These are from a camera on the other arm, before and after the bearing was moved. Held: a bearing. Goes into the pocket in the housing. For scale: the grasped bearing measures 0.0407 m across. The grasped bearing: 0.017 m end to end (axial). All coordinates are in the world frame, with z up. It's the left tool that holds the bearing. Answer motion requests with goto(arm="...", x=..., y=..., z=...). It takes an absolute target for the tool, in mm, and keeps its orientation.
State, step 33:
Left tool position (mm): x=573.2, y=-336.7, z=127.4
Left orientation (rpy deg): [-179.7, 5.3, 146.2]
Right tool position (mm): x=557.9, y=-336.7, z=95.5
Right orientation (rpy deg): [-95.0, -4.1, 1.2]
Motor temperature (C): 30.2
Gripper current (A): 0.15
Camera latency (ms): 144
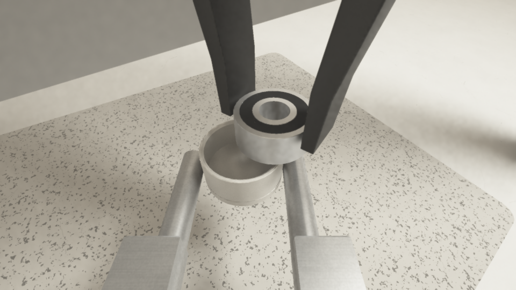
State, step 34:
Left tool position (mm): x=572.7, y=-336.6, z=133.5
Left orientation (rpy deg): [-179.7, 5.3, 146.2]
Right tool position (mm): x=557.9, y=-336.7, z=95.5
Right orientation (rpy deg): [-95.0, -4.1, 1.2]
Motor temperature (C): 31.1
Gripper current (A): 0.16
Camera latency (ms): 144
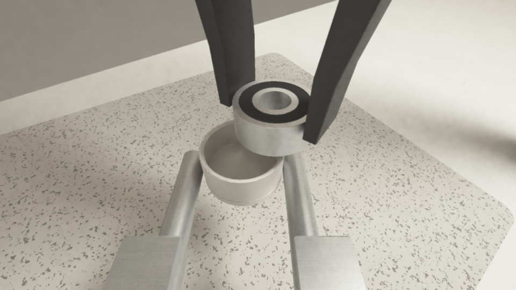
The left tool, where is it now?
x=572.7, y=-336.6, z=133.5
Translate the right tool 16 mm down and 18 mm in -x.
goto(arm="right", x=539.9, y=-336.7, z=79.5)
